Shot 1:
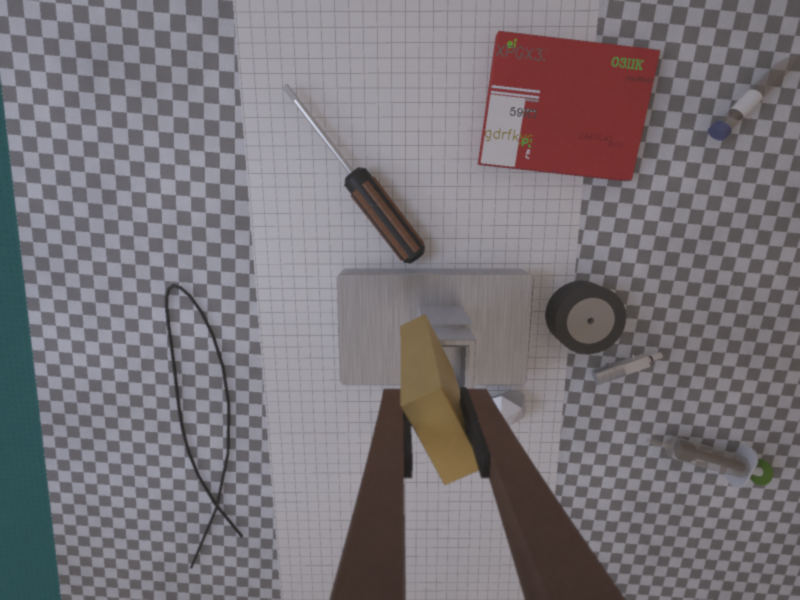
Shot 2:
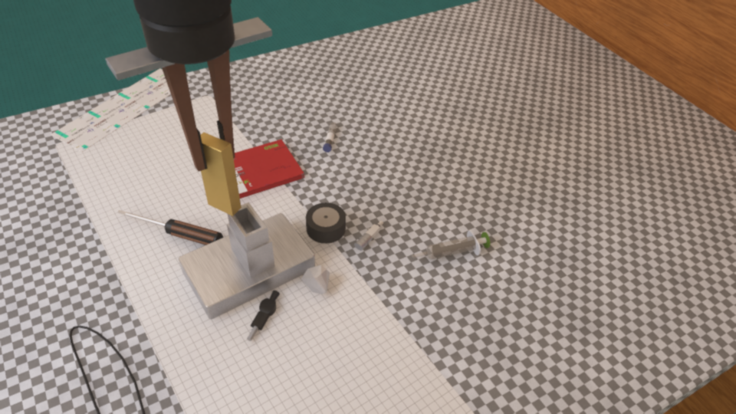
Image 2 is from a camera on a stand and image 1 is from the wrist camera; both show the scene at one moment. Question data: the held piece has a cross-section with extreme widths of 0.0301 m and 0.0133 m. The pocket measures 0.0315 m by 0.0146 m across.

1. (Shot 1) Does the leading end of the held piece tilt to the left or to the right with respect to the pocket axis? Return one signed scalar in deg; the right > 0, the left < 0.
0

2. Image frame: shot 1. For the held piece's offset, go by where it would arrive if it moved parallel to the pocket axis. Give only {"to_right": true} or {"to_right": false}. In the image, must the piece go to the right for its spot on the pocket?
{"to_right": true}

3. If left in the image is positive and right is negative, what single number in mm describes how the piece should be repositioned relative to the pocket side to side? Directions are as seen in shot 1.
-8 mm

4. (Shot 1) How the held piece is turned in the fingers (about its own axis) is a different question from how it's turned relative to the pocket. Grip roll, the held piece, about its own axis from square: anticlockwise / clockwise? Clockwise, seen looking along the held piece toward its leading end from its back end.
Anticlockwise

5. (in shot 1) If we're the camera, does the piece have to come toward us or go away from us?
away from us

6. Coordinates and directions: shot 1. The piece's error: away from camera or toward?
Toward the camera.

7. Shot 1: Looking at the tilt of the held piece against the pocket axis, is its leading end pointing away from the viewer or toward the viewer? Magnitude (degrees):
0°

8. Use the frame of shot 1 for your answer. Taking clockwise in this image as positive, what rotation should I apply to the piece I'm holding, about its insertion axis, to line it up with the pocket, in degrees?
+27°

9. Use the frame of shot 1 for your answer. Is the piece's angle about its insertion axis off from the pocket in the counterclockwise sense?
Yes.
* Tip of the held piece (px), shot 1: [426, 346]
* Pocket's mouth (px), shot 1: [451, 377]
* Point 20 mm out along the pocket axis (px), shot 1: [456, 395]
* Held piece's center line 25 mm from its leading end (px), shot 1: [430, 366]
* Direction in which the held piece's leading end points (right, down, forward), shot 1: [0.00, -0.23, 0.97]
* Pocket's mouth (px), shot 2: [246, 218]
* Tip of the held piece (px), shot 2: [224, 206]
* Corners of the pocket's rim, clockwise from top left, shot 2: [232, 211], [246, 206], [261, 226], [247, 232]
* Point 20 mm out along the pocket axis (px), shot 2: [244, 204]
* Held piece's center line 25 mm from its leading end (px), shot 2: [221, 187]
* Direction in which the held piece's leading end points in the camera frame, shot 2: [-0.04, 0.69, 0.72]
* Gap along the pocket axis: 8 mm
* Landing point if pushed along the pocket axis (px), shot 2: [225, 211]
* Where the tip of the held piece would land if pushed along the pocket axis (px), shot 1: [425, 341]

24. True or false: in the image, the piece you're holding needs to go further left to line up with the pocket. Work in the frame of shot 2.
False
